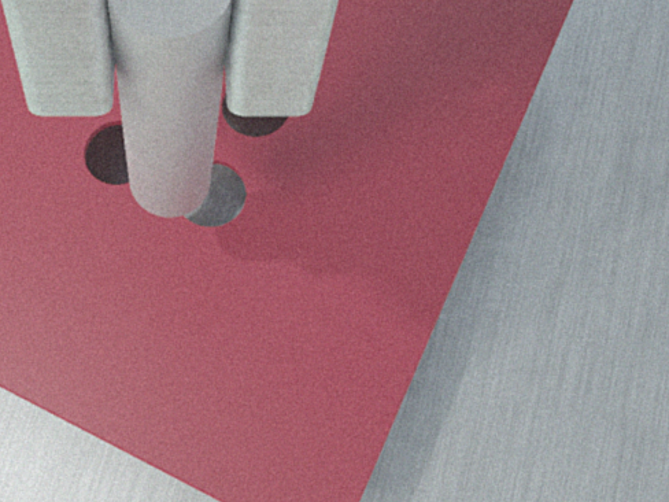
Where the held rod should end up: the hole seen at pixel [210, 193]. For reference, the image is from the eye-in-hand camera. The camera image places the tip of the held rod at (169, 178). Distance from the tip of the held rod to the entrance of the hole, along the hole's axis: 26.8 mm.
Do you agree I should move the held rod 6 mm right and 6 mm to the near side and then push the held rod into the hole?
Not yet. That move goes the wrong way. Swing the held rod's back end 5.4° left and 2.4° to the far side, pivoting on its tip. Move the held rod 6 mm right and 6 mm to the far side. Then slide it straight in.
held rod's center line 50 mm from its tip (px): (169, 10)
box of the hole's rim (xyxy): [175, 160, 246, 227]
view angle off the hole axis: 20.2°
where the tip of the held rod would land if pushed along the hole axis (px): (185, 233)
